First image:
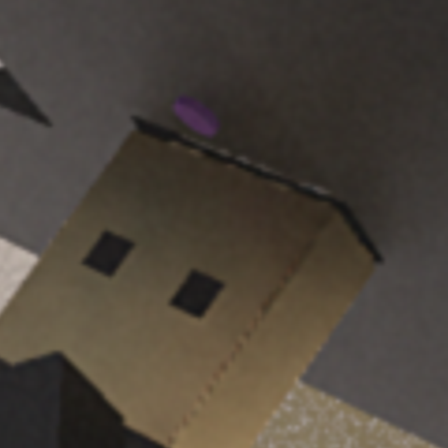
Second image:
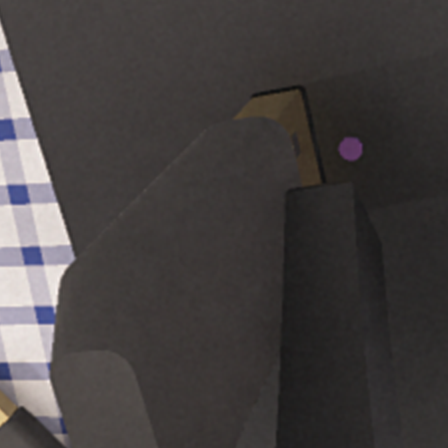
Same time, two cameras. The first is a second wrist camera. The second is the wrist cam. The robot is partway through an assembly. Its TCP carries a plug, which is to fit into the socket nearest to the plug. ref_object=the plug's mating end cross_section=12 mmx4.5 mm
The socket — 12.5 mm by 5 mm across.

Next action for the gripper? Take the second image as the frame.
It's lined up and straight, so slide it straight in.
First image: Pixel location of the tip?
(254, 193)
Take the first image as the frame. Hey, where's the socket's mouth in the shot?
(254, 188)
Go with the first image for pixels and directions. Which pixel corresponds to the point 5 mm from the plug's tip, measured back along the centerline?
(186, 289)
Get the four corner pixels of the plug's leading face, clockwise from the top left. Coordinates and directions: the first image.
(132, 123), (339, 204), (381, 266), (179, 183)
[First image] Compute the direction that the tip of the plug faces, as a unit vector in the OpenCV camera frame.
[0.57, -0.81, 0.09]
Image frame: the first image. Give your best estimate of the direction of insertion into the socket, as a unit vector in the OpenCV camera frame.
[0.58, -0.81, 0.09]
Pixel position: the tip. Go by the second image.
(291, 158)
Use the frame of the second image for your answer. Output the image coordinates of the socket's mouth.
(292, 157)
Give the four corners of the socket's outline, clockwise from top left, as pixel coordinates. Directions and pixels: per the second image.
(249, 94), (304, 83), (335, 219), (281, 227)
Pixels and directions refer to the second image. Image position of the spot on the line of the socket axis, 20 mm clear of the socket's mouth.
(237, 239)
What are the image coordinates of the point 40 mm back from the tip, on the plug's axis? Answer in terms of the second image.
(143, 375)
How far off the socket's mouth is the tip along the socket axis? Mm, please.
0.2 mm
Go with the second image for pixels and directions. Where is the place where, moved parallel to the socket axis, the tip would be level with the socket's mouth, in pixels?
(291, 158)
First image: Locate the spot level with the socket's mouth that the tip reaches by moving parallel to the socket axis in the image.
(256, 190)
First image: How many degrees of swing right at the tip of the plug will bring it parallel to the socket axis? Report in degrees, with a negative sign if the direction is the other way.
0
